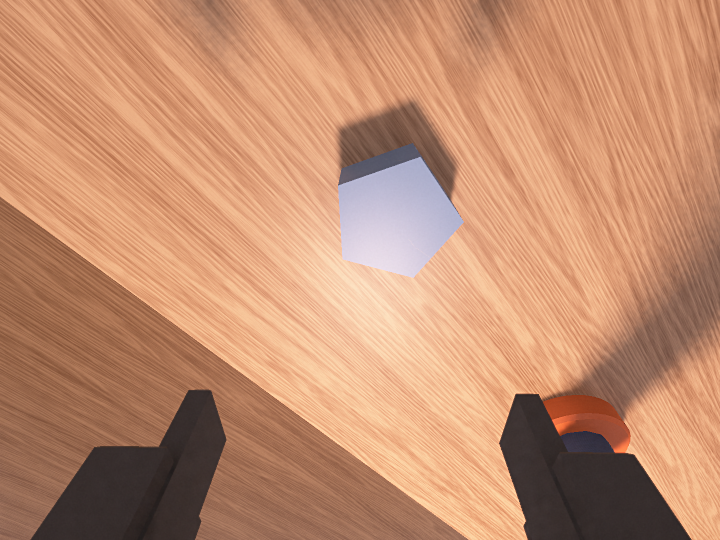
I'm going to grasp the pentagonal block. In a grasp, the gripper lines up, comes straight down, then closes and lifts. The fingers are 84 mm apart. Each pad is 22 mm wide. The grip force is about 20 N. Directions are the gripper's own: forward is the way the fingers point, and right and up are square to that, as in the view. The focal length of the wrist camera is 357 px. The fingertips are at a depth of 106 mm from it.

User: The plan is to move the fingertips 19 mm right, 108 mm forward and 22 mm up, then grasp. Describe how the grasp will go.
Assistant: It's held firmly, and lifts cleanly.
